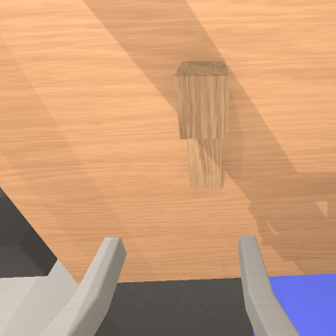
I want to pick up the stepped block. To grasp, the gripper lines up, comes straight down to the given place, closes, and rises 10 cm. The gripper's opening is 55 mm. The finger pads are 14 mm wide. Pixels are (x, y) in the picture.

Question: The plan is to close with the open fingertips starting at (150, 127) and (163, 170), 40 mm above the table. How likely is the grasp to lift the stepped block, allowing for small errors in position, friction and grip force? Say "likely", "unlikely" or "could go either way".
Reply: unlikely
